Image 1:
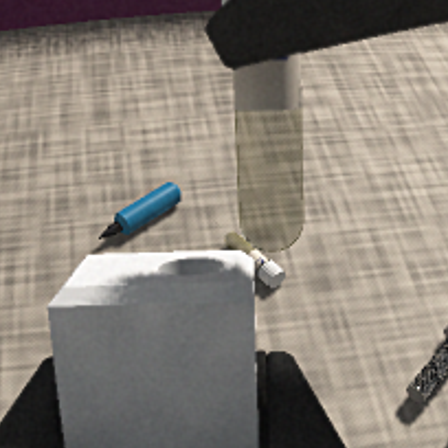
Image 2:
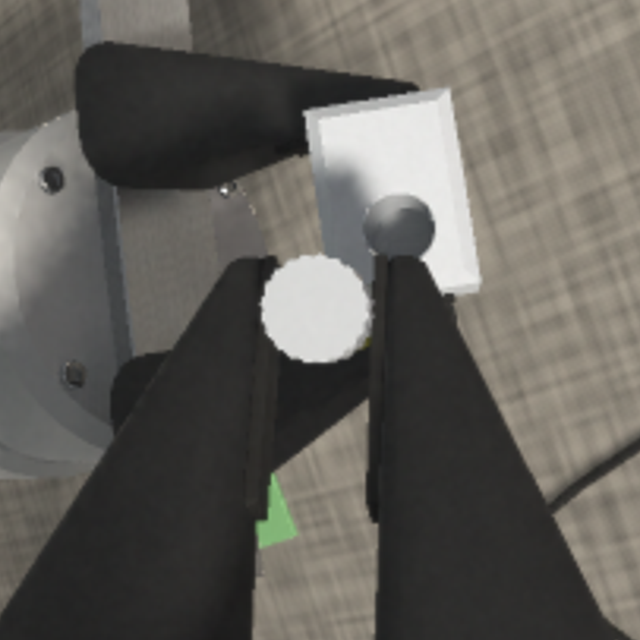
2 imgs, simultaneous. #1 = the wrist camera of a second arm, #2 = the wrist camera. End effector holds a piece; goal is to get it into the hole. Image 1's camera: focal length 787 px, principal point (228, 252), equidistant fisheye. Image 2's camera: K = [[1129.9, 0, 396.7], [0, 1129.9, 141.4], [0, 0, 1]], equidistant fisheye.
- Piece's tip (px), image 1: (272, 250)
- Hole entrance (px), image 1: (191, 265)
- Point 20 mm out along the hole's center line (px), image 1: (183, 120)
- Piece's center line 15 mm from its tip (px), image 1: (268, 133)
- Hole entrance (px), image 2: (399, 227)
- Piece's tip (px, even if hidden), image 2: (352, 319)
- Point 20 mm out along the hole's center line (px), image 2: (389, 208)
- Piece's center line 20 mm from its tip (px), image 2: (335, 314)
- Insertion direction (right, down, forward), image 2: [0.06, 0.18, 0.98]
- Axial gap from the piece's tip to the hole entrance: 3.7 mm
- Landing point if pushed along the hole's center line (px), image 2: (355, 320)
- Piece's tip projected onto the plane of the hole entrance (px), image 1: (273, 278)

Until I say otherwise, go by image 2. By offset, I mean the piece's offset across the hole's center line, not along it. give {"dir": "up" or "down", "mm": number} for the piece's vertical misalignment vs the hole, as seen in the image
{"dir": "down", "mm": 12.1}

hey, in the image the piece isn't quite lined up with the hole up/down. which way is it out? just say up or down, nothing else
down

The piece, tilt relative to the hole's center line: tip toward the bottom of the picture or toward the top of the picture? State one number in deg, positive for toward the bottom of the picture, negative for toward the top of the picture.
0

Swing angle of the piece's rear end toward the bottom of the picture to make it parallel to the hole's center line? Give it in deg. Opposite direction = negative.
0

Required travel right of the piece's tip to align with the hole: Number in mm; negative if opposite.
5.7

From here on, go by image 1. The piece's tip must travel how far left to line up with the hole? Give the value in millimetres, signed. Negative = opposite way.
10.8

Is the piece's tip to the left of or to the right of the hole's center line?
Right
